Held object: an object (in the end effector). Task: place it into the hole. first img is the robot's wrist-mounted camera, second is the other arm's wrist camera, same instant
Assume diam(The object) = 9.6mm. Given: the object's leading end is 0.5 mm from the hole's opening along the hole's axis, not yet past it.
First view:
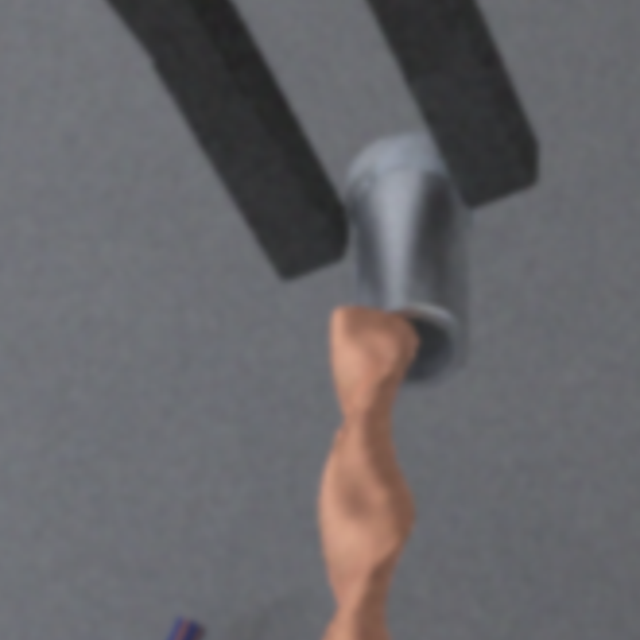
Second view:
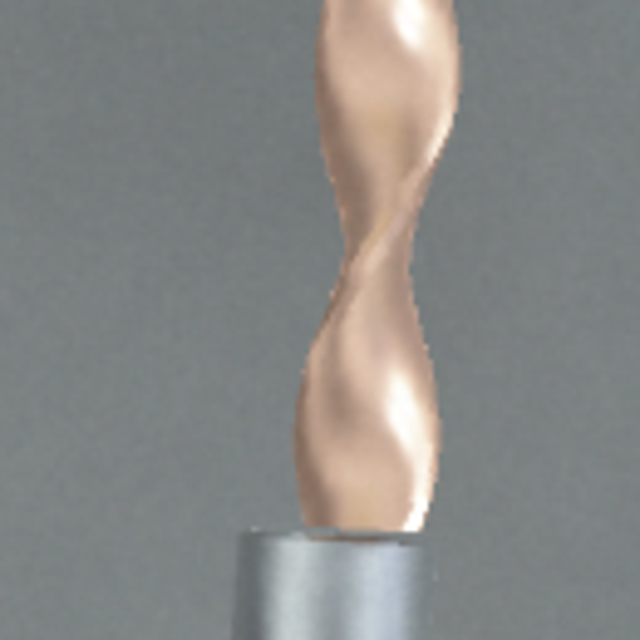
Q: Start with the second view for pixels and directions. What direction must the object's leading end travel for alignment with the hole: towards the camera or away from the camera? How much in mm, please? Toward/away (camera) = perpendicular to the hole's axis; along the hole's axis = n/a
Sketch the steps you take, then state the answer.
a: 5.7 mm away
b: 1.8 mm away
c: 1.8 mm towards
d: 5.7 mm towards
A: The second view: leading end at (361, 529), hole at (337, 535)
The first view: leading end at (375, 324), hole at (409, 350)
Let g be the gap along the axis, d the offset away from the second view's camera, and s the offset to the right in the second view
s ≈ 1.6 mm
In the second view it looks 0.5 mm out along the axis: 1.0 g = 0.5
In the first view it looks -2.8 mm out along the axis: 0.71 g + 0.64 d + 0.3 s = -2.8
Solving: g = 0.5 mm, d = -5.7 mm
Answer: a
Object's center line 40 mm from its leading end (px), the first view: (363, 623)
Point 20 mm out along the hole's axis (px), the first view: (407, 487)
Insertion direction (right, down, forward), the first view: [0.03, -0.82, 0.57]
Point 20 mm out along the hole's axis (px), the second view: (353, 240)
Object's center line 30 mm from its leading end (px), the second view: (387, 65)
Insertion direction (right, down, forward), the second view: [-0.06, 1.00, 0.01]
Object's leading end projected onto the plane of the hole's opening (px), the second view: (361, 536)
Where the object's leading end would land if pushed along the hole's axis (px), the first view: (375, 320)
